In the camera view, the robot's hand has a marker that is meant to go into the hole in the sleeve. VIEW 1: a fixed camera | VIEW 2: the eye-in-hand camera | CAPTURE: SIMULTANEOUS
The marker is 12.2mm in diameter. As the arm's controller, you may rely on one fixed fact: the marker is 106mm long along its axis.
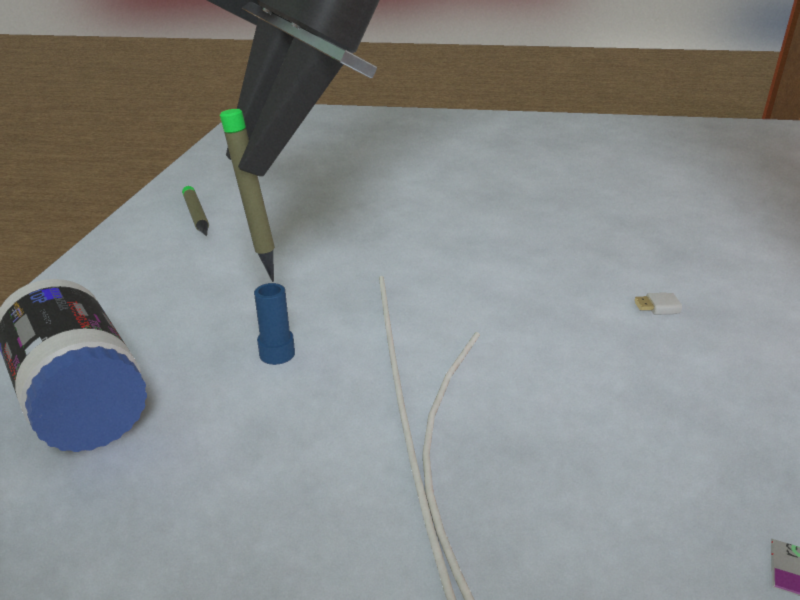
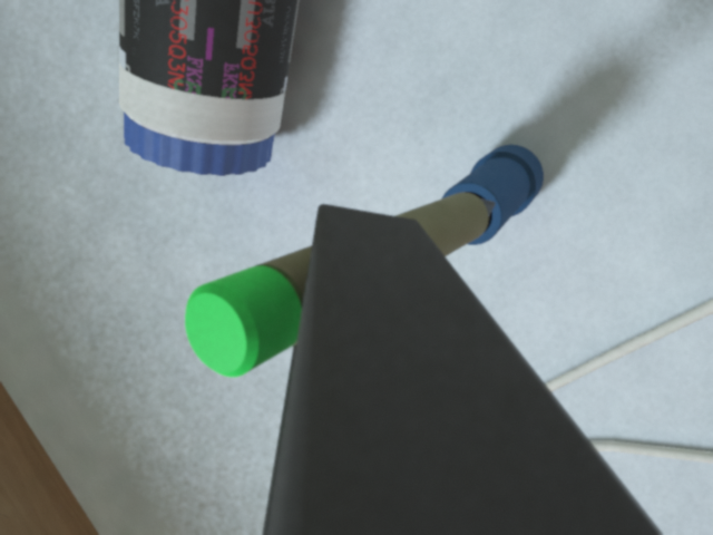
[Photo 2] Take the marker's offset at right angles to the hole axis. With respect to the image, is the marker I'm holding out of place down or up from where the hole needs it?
up
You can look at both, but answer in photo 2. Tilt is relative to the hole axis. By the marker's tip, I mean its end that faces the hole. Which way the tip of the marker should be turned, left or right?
It should be turned to the left.
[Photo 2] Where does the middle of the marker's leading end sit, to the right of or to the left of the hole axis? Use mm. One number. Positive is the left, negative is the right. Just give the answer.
-6.9
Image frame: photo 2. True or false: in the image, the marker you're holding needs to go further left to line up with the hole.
True
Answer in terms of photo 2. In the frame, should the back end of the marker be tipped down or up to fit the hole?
down
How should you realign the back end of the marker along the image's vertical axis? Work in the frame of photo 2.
Tilt it down
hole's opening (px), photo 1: [269, 290]
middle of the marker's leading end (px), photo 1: [272, 281]
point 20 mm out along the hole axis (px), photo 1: [266, 261]
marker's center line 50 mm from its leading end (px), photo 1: [254, 206]
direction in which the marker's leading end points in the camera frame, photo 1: [0.13, 0.86, 0.49]
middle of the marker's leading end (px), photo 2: [493, 203]
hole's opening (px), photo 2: [469, 214]
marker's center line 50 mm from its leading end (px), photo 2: [415, 239]
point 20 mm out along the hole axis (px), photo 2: [445, 236]
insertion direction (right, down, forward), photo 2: [0.47, -0.36, 0.81]
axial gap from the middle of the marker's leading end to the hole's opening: 1.5 mm
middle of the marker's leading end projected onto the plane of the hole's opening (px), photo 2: [494, 202]
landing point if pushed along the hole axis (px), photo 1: [273, 283]
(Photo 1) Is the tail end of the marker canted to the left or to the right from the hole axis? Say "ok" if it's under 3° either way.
left
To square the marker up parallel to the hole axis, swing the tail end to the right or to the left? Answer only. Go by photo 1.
right
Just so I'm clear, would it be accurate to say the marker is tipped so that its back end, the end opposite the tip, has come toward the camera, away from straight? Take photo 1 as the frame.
No
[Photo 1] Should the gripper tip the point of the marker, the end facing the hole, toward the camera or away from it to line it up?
Away from it
